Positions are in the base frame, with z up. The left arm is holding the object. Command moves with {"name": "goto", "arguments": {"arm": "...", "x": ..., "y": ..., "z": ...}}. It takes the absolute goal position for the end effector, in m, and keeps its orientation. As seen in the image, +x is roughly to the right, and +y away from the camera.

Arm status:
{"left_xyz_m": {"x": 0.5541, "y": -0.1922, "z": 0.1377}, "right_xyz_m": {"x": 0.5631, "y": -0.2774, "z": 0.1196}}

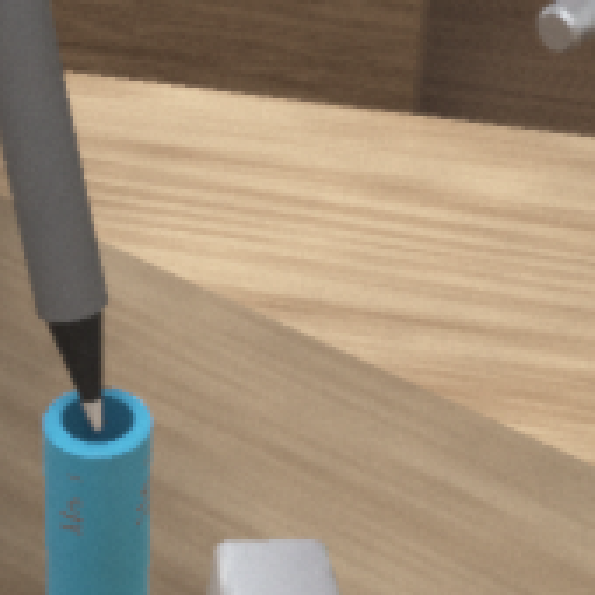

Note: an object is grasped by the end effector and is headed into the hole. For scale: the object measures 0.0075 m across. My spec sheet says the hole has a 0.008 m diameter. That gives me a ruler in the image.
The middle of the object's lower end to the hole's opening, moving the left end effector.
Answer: {"name": "goto", "arguments": {"arm": "left", "x": 0.5539, "y": -0.1877, "z": 0.1351}}

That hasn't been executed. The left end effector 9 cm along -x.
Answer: {"name": "goto", "arguments": {"arm": "left", "x": 0.4641, "y": -0.1922, "z": 0.1377}}
